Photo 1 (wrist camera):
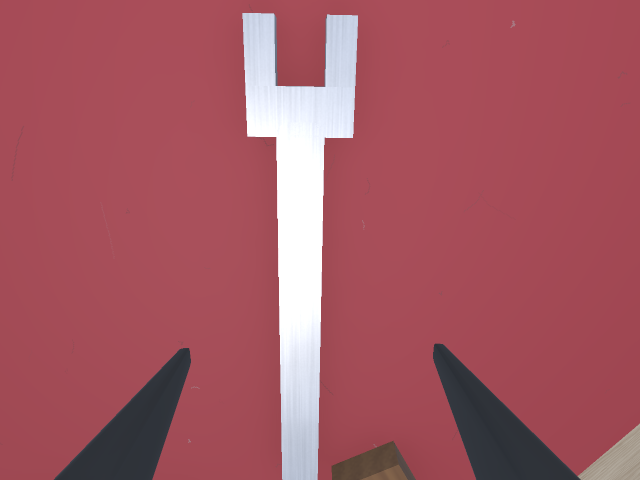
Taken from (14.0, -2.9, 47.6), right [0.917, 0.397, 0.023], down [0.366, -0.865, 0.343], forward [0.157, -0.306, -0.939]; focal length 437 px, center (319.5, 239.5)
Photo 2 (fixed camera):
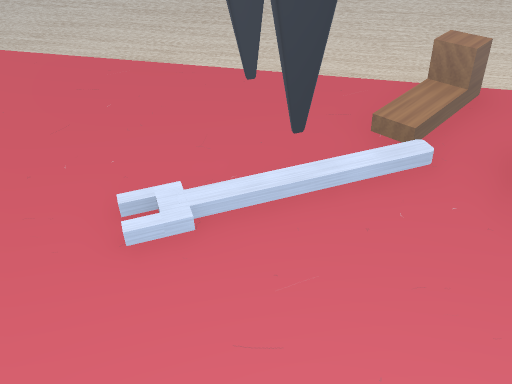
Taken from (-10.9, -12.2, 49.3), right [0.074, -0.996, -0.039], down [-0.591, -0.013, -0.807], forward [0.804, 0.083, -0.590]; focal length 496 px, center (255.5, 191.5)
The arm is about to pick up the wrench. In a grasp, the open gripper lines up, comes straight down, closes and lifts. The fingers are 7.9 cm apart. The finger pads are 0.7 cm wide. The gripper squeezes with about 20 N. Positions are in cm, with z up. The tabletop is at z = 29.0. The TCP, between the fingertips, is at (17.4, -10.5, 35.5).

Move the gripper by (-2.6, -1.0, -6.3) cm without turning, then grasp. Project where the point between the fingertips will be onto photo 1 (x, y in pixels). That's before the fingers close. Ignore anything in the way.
(250, 272)

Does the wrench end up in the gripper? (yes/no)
yes
